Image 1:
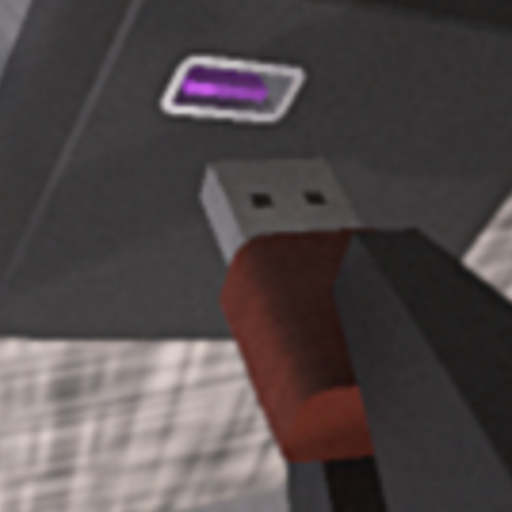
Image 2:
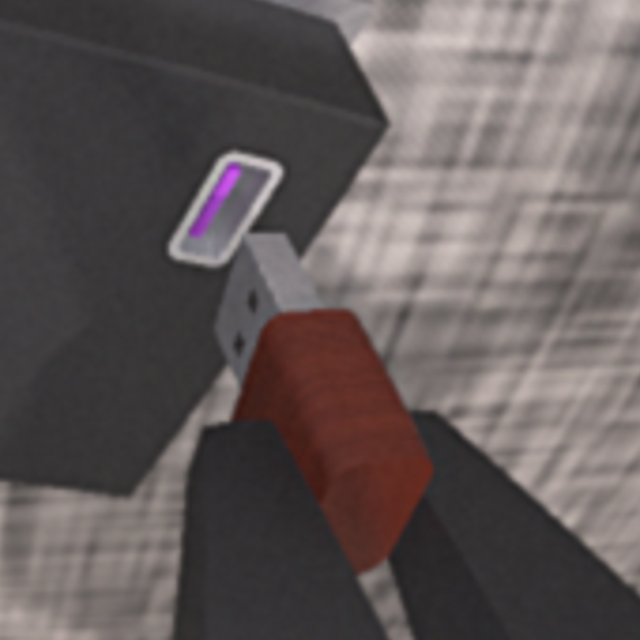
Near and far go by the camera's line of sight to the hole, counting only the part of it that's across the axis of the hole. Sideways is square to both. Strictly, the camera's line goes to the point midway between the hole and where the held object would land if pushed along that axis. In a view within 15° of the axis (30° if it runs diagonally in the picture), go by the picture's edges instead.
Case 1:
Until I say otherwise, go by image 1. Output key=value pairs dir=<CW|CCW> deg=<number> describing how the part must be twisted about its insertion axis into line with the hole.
dir=CW deg=12.6
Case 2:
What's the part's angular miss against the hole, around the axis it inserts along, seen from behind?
12.6 degrees counterclockwise
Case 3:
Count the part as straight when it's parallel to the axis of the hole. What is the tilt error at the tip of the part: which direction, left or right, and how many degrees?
Right, 1.8°
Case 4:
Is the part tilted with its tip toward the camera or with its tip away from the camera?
It's tilted 6.3° with its tip away from the camera.
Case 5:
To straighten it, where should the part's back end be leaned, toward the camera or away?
It should be leaned away from the camera.
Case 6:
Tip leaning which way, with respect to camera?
Away from the camera.
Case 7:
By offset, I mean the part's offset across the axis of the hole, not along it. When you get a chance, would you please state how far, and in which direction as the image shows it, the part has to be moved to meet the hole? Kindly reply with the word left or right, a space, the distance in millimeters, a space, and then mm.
right 2 mm
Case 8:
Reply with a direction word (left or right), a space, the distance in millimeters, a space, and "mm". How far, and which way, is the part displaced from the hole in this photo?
left 2 mm
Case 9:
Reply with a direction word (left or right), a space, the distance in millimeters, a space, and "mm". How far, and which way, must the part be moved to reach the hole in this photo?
right 2 mm
